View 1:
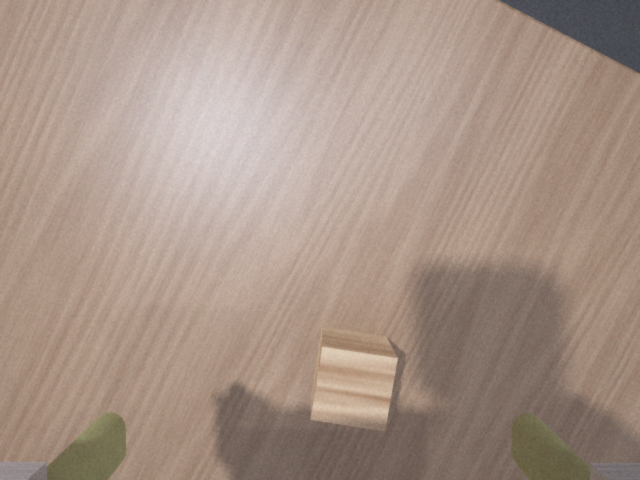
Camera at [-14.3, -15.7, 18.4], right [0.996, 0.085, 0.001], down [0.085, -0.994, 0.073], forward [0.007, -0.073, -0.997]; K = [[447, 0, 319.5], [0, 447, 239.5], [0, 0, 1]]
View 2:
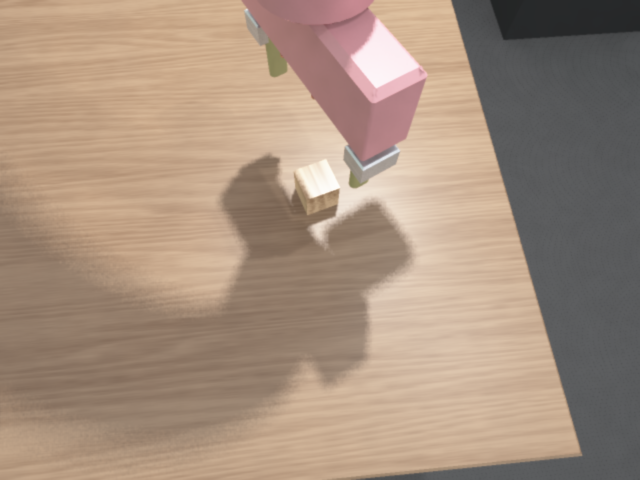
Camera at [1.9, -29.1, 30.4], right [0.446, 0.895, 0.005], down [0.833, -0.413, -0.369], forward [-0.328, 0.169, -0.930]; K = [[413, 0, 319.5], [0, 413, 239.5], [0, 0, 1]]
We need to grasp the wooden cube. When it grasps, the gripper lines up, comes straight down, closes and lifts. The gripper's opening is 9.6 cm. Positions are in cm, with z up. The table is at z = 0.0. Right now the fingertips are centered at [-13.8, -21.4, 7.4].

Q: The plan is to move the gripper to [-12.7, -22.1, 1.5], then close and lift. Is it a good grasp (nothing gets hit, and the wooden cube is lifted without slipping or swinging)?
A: Yes

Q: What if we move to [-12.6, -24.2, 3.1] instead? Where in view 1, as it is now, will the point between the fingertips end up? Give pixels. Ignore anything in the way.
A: [346, 451]

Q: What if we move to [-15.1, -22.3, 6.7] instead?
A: [268, 450]
